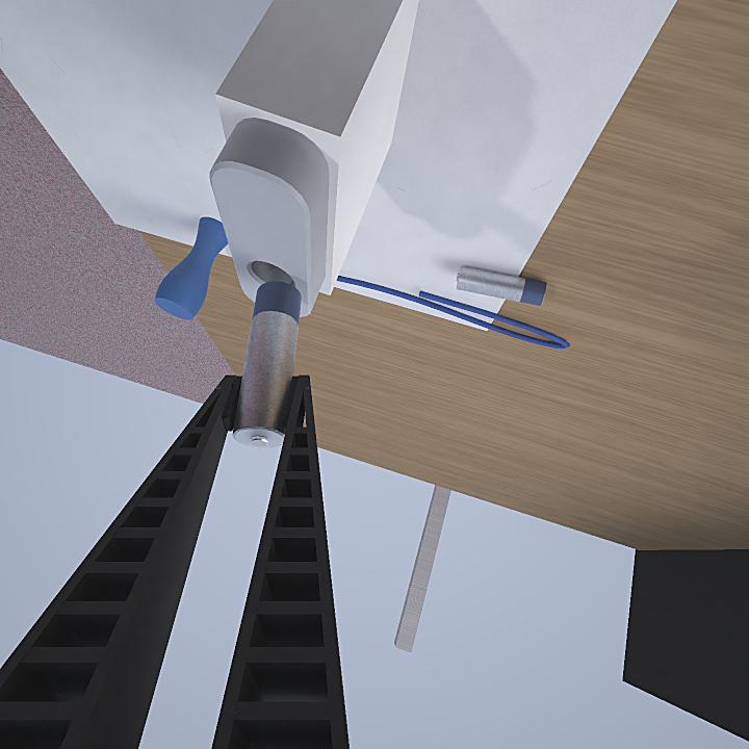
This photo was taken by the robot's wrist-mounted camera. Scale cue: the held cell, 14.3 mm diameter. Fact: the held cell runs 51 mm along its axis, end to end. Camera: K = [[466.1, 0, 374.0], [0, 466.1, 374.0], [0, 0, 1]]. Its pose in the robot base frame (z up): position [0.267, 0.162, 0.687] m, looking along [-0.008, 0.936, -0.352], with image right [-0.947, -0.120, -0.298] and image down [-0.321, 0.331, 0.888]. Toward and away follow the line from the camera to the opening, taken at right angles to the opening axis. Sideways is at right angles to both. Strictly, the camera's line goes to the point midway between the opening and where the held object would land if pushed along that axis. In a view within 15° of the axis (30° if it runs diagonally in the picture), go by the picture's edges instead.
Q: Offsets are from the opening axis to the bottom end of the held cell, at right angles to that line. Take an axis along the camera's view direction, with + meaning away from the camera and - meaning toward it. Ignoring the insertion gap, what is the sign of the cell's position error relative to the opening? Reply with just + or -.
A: -

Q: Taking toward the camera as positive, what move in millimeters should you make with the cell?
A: -2.3 mm

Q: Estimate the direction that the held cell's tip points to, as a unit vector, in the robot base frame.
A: [0.27, 0.20, -0.94]

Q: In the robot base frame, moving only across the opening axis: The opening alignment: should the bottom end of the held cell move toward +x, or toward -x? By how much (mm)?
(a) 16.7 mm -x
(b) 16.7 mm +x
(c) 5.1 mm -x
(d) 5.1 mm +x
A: d

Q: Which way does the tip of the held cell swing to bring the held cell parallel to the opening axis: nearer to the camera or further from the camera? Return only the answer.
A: nearer

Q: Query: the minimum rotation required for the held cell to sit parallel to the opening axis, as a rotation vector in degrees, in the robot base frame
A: [-12, 16, 0]

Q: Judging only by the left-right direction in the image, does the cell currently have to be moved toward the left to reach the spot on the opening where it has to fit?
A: Yes

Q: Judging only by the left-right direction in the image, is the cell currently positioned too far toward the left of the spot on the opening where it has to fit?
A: No

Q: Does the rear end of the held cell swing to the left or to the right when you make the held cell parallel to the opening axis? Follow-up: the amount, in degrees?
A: left, 12 degrees

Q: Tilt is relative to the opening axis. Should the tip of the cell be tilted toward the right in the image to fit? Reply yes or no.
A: yes

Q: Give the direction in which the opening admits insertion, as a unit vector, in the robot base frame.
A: [0.00, 0.00, -1.00]

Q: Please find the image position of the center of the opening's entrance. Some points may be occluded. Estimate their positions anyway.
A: x=271, y=277

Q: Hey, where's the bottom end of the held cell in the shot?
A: x=279, y=295

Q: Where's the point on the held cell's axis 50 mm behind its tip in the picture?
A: x=259, y=438

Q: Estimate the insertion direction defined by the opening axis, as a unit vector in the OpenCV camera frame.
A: [0.30, -0.89, 0.35]

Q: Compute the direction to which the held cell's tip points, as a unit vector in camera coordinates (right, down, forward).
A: [0.00, -0.86, 0.52]

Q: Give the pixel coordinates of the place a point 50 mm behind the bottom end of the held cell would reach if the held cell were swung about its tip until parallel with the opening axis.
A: x=214, y=440

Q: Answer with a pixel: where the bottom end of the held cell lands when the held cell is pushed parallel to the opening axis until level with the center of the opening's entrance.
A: x=285, y=280

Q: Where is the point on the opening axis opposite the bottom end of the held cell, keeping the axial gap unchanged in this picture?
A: x=264, y=291

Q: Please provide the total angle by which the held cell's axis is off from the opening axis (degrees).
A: 20 degrees
